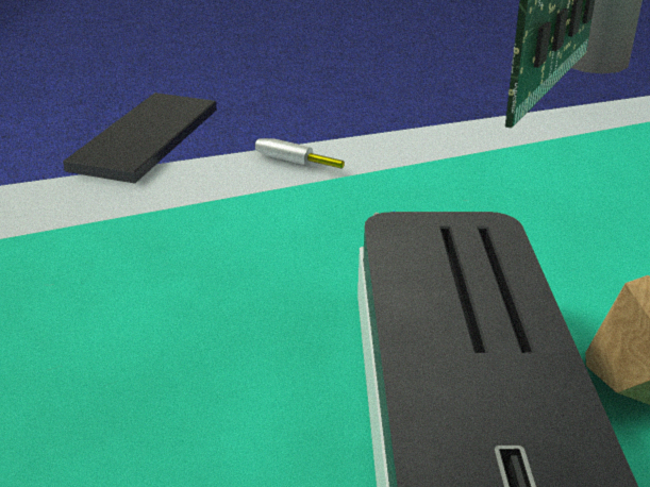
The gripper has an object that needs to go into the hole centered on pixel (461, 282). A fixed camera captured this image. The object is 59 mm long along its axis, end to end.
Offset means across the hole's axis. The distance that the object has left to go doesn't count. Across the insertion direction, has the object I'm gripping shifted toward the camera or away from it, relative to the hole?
It has shifted toward the camera.

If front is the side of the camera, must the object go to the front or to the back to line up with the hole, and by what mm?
To the back, 14.7 mm.

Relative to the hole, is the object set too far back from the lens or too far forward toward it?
Too far forward toward the lens, 14.7 mm.

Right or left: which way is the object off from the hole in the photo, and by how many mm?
Right, 15.8 mm

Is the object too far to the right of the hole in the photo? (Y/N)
Y

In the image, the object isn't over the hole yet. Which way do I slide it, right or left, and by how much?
Left, 15.8 mm

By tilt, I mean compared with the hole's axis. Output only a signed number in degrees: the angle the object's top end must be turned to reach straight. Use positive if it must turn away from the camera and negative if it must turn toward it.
-3

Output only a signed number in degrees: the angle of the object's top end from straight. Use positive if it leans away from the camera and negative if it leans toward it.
3

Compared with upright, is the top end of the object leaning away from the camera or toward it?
away
